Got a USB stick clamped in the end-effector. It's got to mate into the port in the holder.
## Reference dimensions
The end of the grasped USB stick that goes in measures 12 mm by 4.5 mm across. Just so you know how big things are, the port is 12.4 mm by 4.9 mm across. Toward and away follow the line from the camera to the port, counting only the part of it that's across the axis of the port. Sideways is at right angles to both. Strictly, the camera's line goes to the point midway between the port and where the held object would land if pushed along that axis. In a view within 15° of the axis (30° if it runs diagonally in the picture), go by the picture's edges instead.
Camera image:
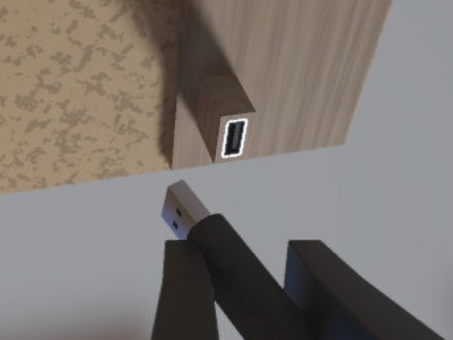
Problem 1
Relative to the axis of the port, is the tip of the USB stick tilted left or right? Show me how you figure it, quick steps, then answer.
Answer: Tip at x=171, y=197
30 mm back along its center line: x=248, y=296
If it were straight, that would be at x=208, y=299
The difference has a component of 36.5 px right
At about 4.78 px/mm, that's 36.5 / 4.78 = 7.6 mm
Its tail end leans asin(7.6 / 30) = 15° that way, so its tip points left
So: Left
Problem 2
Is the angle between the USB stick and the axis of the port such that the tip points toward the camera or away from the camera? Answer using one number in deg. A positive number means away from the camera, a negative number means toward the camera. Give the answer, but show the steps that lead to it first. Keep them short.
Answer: If it were straight, the USB stick would be seen about 48° from end-on
It's seen about 65° from end-on
Its tail end leans 65 - 48 = 17° away from the camera, so its tip points toward the camera
So: -17
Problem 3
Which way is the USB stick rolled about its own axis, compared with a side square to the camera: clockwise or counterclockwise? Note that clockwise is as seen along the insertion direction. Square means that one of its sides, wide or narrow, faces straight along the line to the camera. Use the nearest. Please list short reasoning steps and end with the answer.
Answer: Across its tip, its midline runs from x=163, y=201 to x=179, y=193
Square to the camera, that would run from x=163, y=203 to x=178, y=191
So it's rolled about 28° clockwise
So: Clockwise
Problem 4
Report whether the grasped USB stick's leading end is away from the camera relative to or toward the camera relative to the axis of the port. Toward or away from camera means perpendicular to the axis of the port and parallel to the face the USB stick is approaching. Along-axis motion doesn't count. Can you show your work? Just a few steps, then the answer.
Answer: Tip at x=171, y=197, port at x=234, y=138
Gap along the axis ≈ 29.6 mm
Pushed straight in, it lands at x=142, y=119
Its miss has a component of 55.2 px toward the camera
Scale that way ≈ 2.66 px/mm
Offset = 55.2 / 2.66 = 20.8 mm
So: Toward
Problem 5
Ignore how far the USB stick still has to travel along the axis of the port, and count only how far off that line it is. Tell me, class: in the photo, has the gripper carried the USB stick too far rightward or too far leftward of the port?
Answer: It has carried it too far leftward.
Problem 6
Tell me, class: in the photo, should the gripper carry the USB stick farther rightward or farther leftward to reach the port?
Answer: It should carry it farther rightward.
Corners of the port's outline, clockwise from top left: x=228, y=122, x=245, y=120, x=239, y=153, x=223, y=156
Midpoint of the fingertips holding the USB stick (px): x=241, y=266
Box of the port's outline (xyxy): [223, 120, 245, 156]
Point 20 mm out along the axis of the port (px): x=258, y=187
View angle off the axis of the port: 46 degrees
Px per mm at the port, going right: 3.6
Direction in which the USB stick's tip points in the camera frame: [-0.52, -0.74, 0.43]
